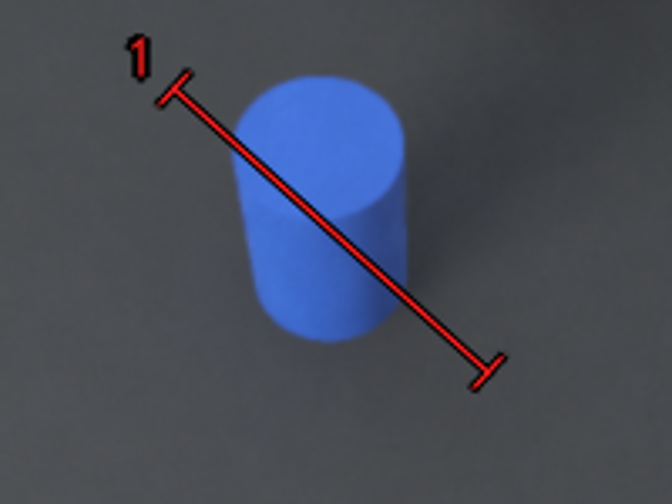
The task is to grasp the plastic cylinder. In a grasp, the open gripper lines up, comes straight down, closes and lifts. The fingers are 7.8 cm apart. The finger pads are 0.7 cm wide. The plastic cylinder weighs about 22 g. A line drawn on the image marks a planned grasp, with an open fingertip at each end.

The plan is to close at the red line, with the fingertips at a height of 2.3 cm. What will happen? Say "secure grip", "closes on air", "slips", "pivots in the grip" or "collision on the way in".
secure grip
